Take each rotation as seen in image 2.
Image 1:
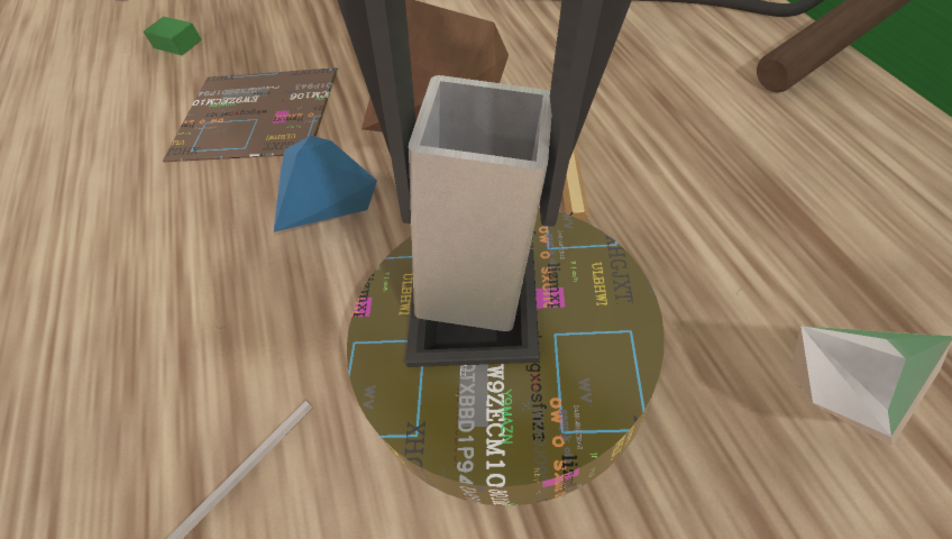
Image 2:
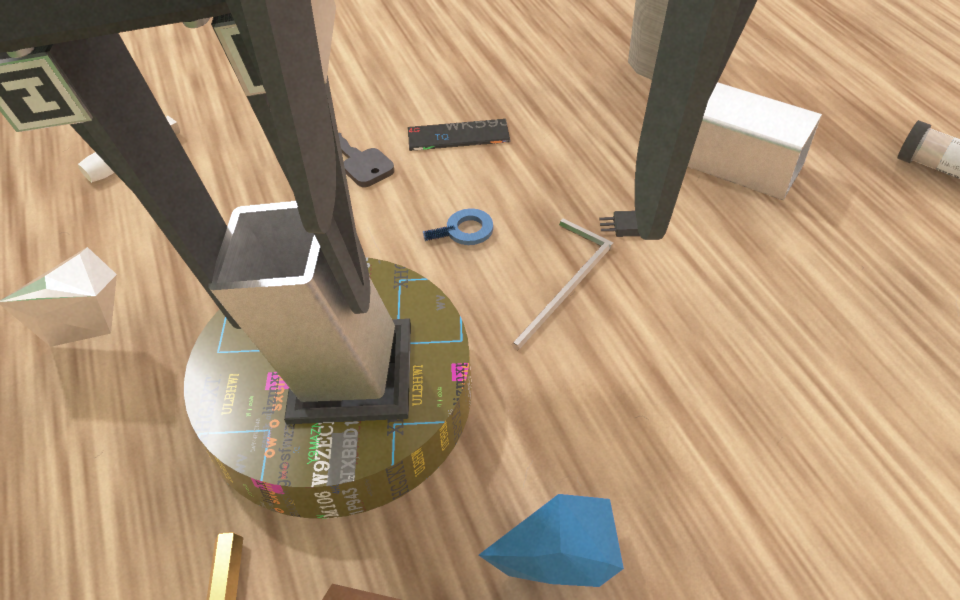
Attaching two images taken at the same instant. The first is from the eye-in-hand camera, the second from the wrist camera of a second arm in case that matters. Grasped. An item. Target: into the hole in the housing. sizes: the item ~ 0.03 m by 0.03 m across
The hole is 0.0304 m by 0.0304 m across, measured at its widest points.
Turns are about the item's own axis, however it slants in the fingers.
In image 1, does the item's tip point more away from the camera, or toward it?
Away
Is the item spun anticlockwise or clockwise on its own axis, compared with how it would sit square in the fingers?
Clockwise
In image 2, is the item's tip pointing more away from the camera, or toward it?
Away
